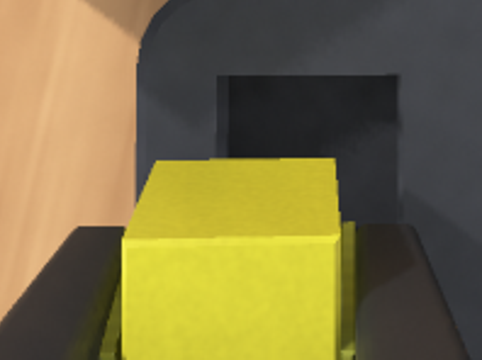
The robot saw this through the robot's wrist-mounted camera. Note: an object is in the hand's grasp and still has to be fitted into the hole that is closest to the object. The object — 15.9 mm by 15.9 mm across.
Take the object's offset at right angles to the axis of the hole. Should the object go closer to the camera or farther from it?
Closer

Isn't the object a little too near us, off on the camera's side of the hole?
No

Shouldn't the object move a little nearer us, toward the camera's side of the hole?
Yes

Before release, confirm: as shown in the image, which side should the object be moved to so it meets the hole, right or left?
Right

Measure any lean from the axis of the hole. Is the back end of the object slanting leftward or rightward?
It slants rightward.
